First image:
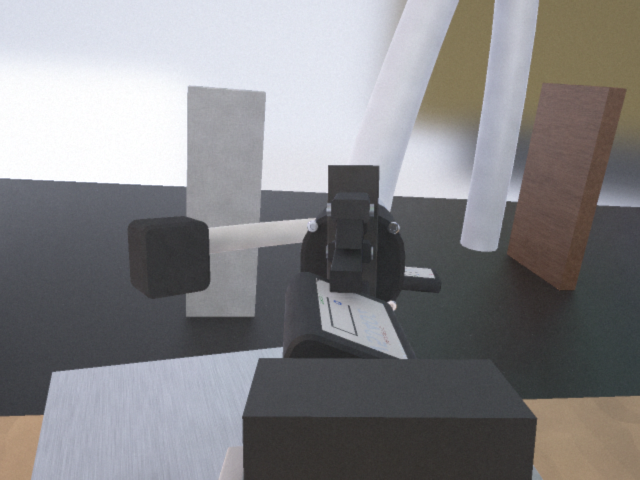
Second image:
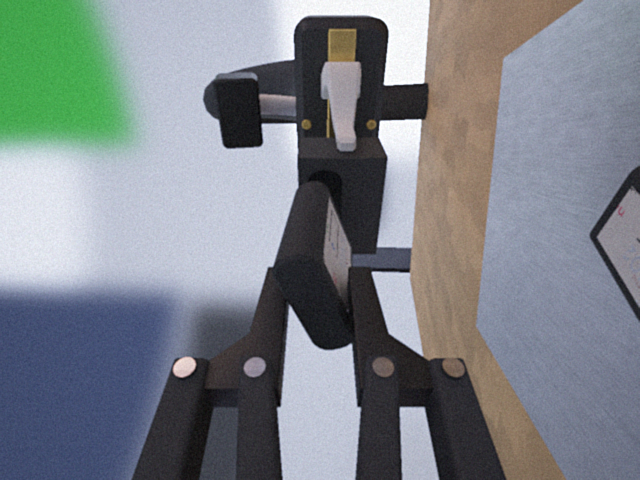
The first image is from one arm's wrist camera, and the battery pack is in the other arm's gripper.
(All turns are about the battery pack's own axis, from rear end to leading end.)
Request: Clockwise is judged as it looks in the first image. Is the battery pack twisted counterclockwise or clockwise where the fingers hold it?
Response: Clockwise
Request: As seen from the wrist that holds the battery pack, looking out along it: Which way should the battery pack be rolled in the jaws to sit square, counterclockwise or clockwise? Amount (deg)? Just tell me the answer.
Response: Clockwise, 22.2 deg
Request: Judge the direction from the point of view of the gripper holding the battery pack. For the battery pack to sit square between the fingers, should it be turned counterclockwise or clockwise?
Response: Clockwise
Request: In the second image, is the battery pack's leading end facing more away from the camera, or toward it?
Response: Away
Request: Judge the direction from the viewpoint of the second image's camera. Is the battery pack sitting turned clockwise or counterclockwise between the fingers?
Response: Counterclockwise
